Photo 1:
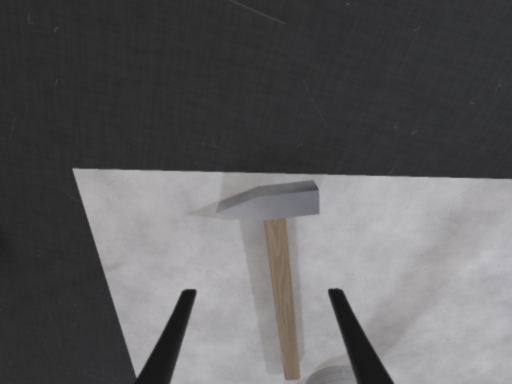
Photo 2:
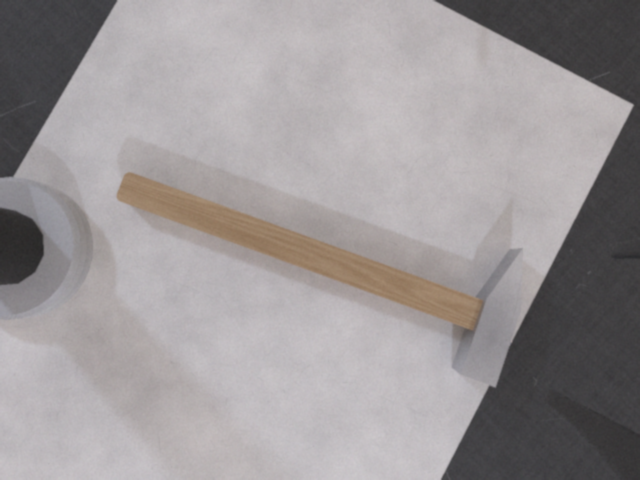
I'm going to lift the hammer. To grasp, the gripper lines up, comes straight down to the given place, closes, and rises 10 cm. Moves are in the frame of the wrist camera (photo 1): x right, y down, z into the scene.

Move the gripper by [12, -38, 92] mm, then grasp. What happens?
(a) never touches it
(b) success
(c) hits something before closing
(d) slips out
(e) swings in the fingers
c

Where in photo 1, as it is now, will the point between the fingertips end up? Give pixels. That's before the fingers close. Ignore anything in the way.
[273, 203]

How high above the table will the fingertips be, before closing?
11 mm

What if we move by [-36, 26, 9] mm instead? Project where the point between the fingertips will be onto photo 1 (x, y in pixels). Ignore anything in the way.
[192, 334]

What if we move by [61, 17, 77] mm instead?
[335, 272]
